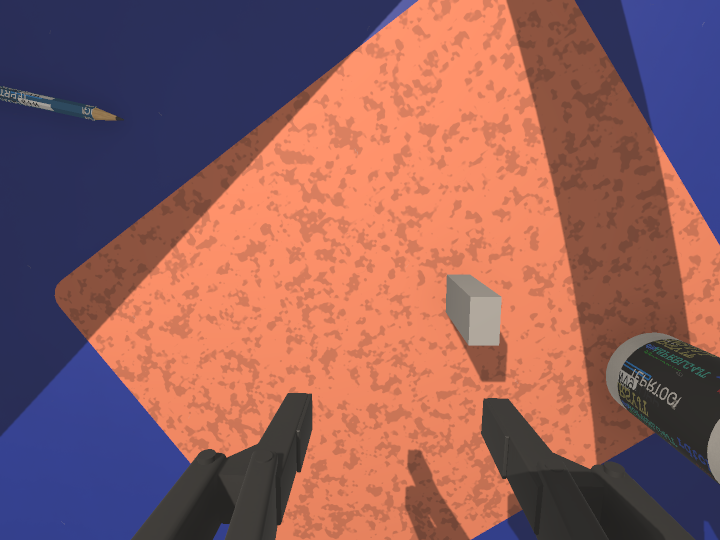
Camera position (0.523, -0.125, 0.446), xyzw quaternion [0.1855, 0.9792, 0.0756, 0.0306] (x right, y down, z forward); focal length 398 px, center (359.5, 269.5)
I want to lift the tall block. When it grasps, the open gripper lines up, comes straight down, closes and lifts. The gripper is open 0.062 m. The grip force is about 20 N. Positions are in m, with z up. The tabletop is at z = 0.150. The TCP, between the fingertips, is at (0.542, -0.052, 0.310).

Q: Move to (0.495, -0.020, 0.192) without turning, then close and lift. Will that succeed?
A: No.
